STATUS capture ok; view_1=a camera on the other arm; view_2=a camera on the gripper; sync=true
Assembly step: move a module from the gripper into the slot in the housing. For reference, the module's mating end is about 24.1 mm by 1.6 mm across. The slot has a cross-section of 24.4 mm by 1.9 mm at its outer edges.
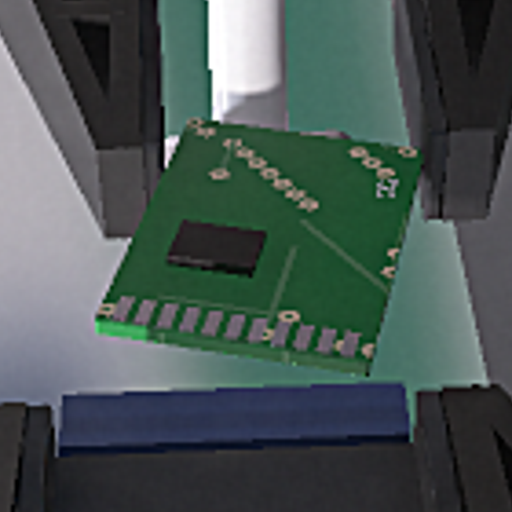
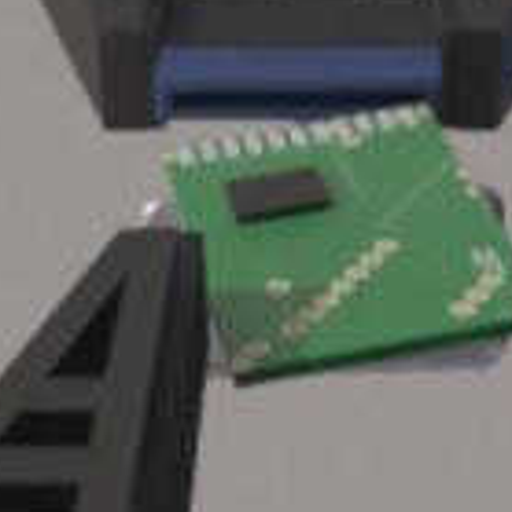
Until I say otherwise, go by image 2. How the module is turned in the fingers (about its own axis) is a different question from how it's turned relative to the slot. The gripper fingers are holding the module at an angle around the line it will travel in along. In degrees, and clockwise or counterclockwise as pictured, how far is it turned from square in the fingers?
4 degrees, counterclockwise
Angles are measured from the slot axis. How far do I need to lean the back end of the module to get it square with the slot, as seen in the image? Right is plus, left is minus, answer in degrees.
-13°
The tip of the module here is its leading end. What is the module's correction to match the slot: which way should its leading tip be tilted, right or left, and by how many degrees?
Right, 13 degrees
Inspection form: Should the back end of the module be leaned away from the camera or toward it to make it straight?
The back end should be leaned 2° away from the camera.
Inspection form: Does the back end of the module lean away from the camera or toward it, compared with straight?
The back end leans 2° toward the camera.
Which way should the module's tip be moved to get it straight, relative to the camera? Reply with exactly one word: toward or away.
toward
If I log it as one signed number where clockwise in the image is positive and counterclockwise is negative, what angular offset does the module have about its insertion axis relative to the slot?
-4°
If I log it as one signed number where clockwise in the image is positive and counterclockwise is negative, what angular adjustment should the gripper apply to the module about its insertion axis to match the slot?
4°
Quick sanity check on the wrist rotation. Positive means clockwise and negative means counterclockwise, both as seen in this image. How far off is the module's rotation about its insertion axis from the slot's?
-4°
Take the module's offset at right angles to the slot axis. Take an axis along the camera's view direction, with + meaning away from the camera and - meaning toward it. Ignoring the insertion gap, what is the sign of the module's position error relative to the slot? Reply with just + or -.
-
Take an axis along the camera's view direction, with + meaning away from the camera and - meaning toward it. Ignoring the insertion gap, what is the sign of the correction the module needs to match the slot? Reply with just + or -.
+
